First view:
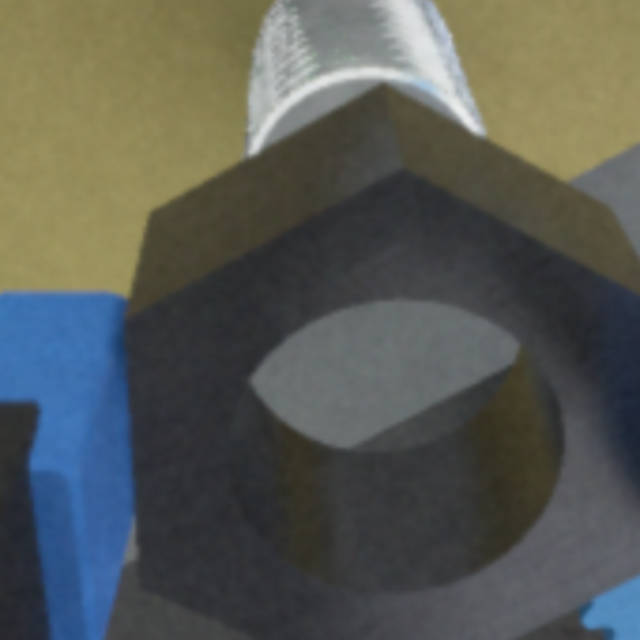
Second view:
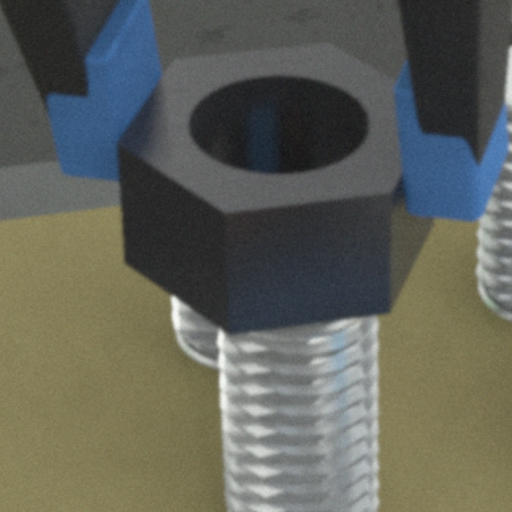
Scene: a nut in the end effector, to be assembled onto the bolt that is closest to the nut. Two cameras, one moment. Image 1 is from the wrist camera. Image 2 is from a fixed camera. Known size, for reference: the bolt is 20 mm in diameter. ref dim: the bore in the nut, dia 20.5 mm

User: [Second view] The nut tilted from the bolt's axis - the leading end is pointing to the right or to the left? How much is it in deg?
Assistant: 0 degrees
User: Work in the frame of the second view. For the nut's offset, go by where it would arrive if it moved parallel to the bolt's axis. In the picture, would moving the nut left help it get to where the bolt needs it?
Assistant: No
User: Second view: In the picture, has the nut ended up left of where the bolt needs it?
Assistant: Yes
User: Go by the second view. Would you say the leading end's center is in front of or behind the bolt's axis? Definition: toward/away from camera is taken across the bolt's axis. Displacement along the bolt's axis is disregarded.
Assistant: in front
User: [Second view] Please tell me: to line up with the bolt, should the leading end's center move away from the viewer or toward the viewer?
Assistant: away
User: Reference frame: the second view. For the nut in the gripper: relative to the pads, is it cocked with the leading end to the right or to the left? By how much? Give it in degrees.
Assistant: 4 degrees left
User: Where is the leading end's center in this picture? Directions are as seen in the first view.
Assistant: [380, 327]
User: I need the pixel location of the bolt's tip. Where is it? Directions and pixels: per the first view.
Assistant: [368, 190]
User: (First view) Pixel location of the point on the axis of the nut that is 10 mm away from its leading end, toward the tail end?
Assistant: [389, 396]
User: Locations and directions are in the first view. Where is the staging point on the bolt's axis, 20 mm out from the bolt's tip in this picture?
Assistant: [383, 303]
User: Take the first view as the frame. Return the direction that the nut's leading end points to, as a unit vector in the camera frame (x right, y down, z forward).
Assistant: [-0.06, -0.36, 0.93]
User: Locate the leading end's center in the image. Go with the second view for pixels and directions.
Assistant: [281, 245]
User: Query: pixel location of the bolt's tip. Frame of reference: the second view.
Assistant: [297, 284]
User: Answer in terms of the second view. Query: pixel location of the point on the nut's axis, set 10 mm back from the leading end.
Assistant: [280, 174]
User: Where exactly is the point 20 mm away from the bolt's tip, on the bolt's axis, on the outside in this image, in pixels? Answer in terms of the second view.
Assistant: [294, 147]
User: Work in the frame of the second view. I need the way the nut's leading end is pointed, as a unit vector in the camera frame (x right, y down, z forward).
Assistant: [-0.04, 0.78, 0.62]
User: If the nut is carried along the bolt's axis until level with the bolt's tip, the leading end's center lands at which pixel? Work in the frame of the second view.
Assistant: [283, 316]
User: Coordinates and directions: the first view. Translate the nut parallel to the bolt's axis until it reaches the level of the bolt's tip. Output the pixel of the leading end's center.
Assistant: [372, 267]
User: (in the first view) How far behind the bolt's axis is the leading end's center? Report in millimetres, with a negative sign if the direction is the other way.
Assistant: 6.5
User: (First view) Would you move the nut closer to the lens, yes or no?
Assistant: Yes
